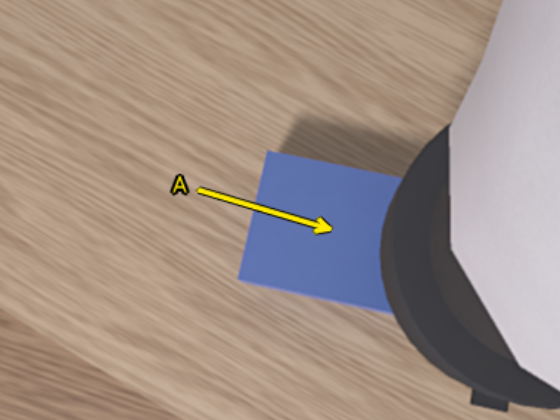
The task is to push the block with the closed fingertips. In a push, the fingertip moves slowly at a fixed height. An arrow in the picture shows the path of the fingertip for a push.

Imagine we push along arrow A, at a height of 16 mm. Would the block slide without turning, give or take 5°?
Yes.
